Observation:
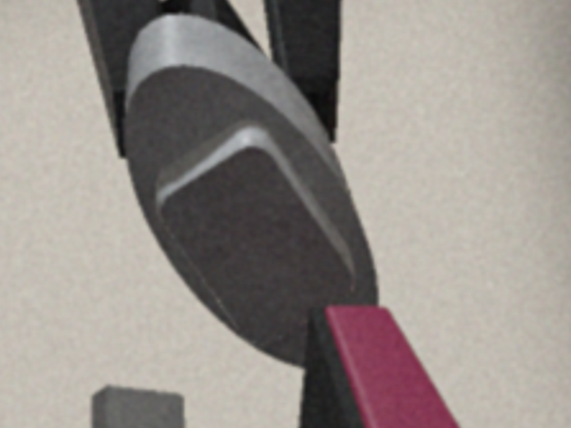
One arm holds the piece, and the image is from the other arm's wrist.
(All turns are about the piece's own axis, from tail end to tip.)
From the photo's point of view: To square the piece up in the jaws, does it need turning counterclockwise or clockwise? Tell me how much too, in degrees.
30° clockwise

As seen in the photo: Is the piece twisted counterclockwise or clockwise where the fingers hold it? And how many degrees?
30° counterclockwise
